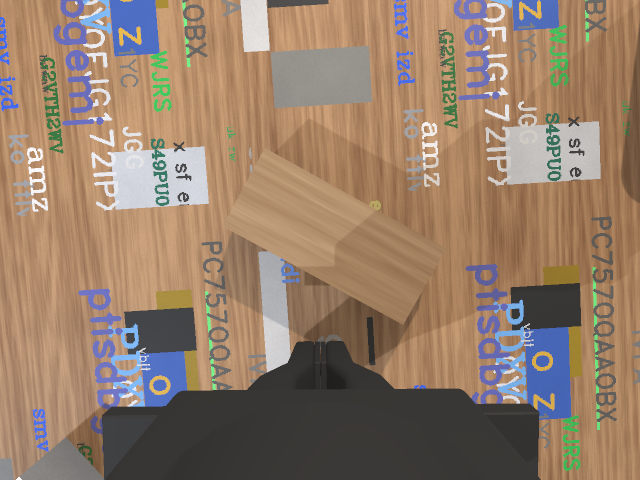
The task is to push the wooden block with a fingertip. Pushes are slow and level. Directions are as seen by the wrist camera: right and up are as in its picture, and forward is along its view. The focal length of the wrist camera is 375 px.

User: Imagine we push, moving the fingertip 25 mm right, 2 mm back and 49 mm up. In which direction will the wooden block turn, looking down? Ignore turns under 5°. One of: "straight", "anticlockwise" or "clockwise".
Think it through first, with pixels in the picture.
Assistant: The push goes from (320, 363) to (377, 254).
In the picture, it goes mostly up.
The center of mass is at (333, 236).
The push's line passes right of the center of mass.
Pushing up, right of the center of mass, turns it counterclockwise.
Answer: anticlockwise
